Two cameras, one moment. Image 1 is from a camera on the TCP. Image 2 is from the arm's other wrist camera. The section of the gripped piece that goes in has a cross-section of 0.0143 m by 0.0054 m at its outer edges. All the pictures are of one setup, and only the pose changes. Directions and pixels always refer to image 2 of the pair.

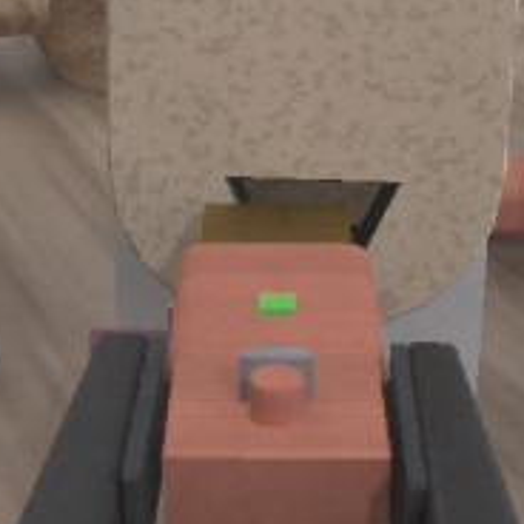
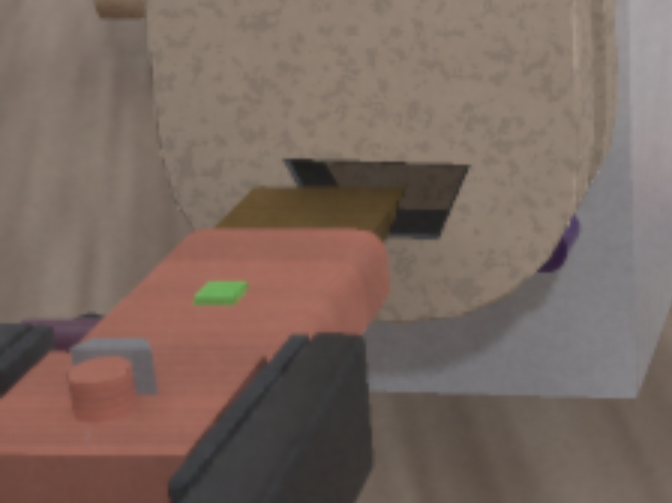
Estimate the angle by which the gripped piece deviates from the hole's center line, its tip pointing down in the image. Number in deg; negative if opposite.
-1

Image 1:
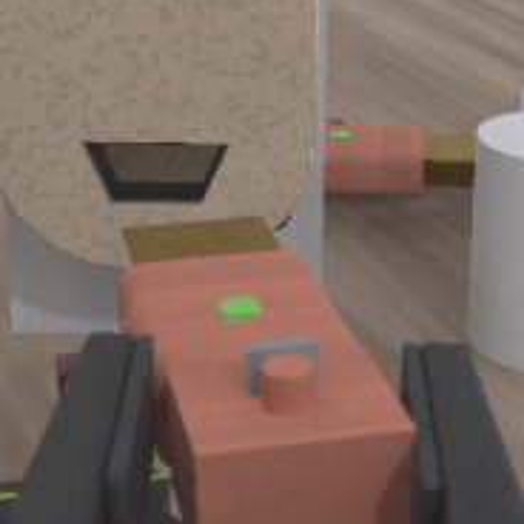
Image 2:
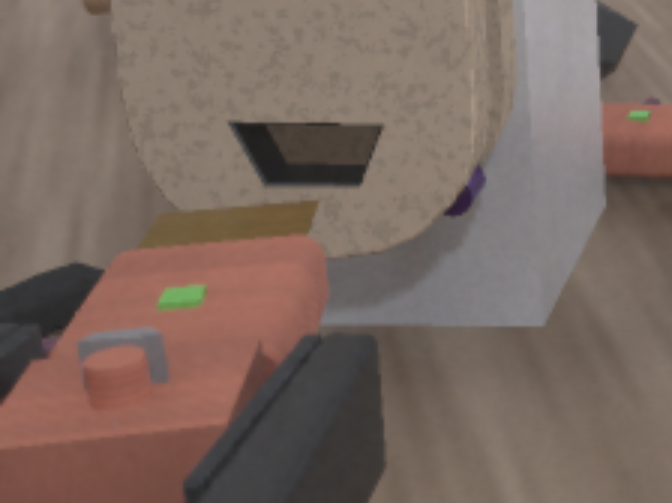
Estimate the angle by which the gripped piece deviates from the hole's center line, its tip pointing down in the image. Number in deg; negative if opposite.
2

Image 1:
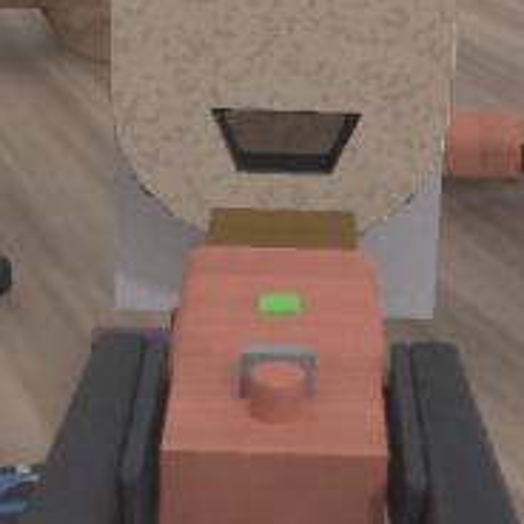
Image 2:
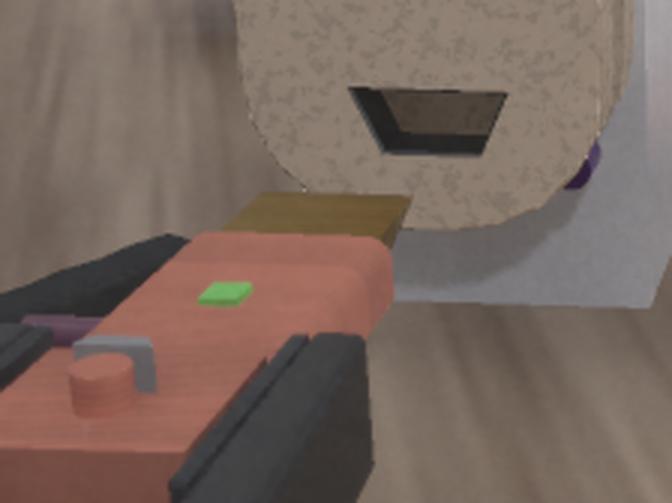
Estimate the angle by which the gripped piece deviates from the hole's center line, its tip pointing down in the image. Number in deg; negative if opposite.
0

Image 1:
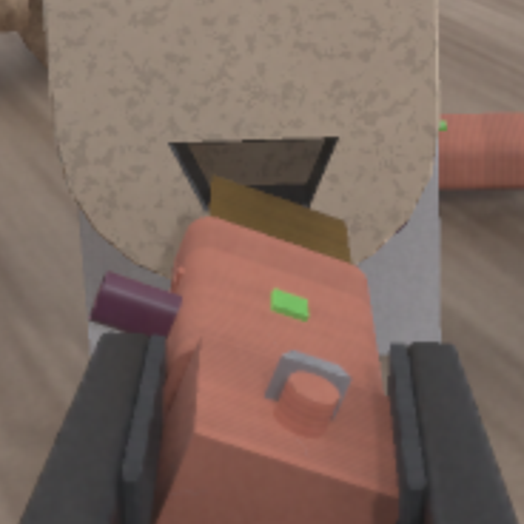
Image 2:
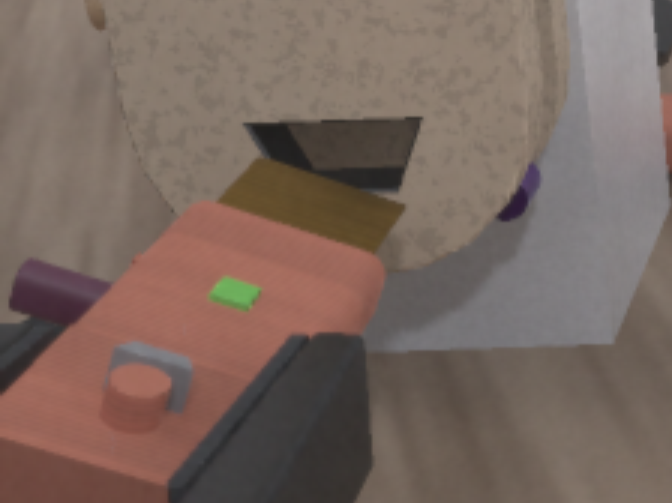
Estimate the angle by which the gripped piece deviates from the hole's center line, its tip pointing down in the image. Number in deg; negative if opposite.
-2

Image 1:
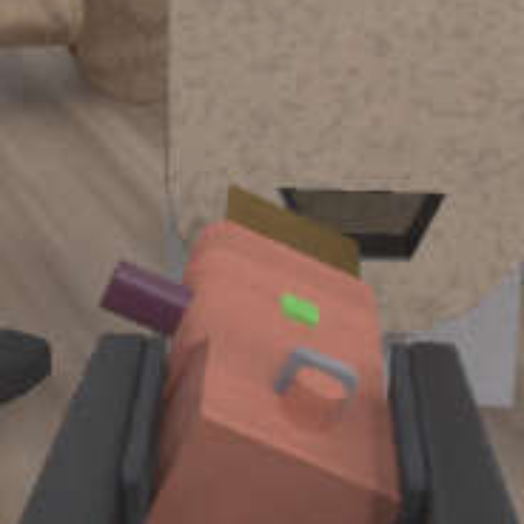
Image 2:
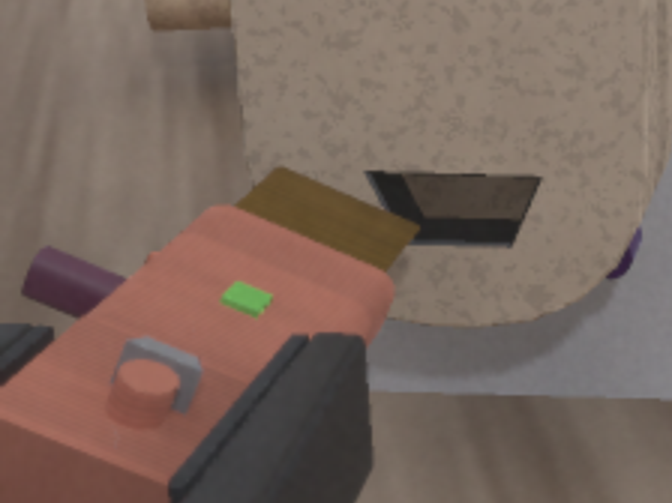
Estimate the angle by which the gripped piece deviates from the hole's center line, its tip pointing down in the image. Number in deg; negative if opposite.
0

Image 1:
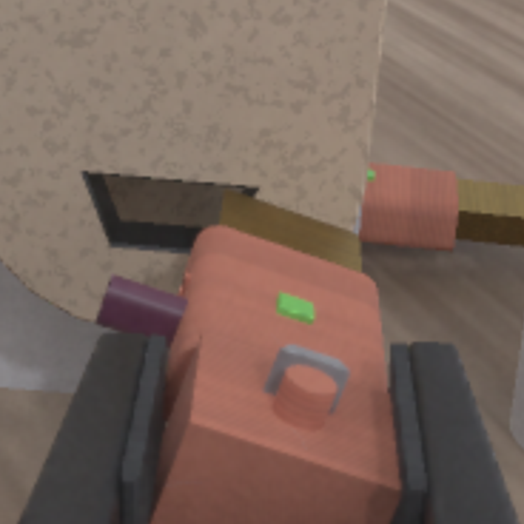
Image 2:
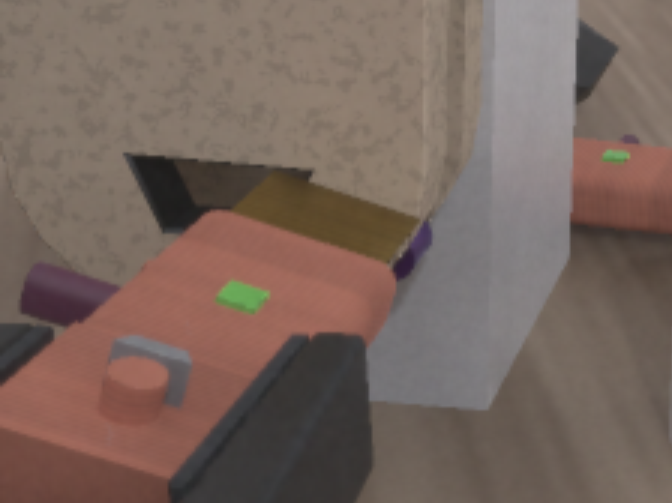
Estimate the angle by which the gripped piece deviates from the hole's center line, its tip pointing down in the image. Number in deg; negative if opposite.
0
